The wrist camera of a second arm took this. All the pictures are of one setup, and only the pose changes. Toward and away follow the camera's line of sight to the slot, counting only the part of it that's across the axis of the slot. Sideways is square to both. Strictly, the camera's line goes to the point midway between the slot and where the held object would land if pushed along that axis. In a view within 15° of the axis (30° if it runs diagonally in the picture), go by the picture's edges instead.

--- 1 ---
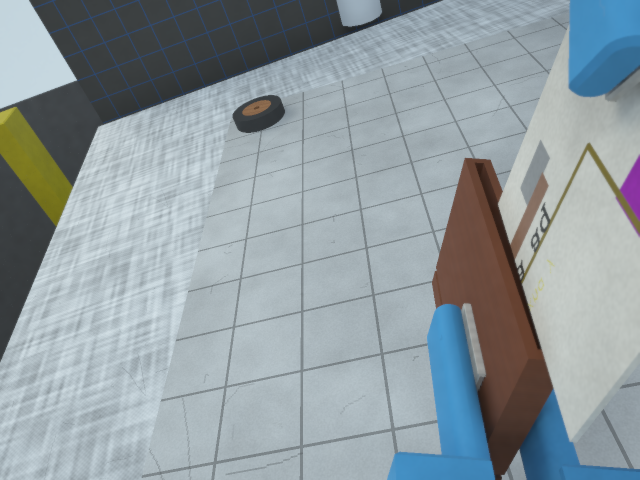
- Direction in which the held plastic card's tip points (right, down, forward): [-0.11, 0.76, 0.64]

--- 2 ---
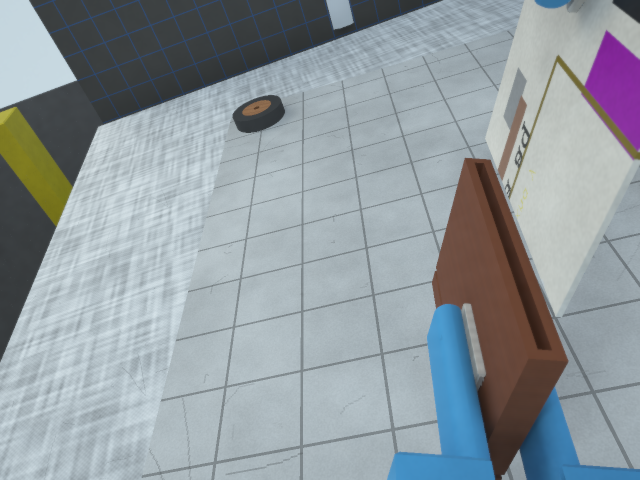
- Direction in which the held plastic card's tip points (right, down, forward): [-0.06, 0.77, 0.64]

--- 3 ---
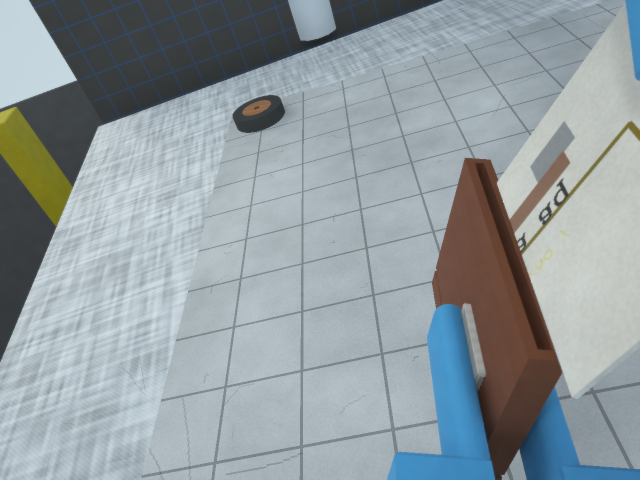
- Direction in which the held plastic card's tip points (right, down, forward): [-0.36, 0.72, 0.60]

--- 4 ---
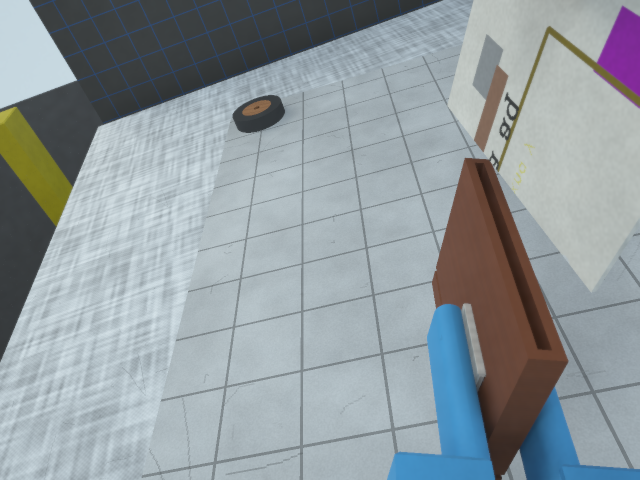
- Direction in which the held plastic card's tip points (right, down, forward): [-0.05, 0.71, 0.71]

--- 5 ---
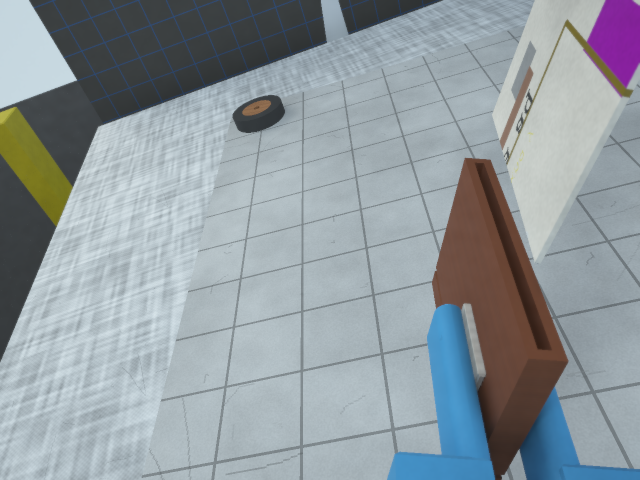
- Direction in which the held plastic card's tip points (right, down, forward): [-0.14, 0.77, 0.62]

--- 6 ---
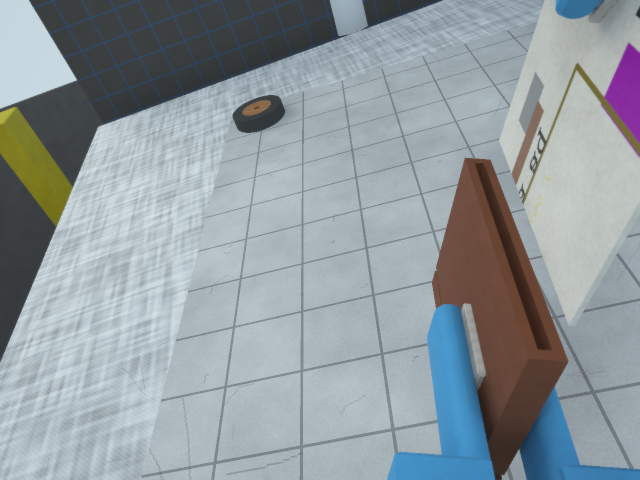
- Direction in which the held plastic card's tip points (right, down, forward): [-0.06, 0.75, 0.66]

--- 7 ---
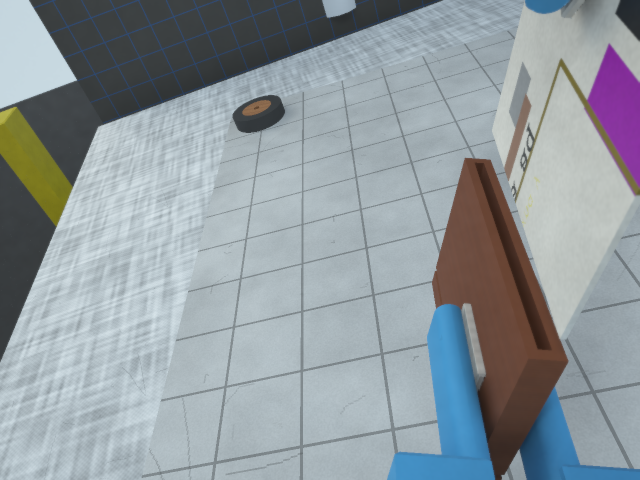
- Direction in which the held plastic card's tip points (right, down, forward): [0.01, 0.71, 0.70]
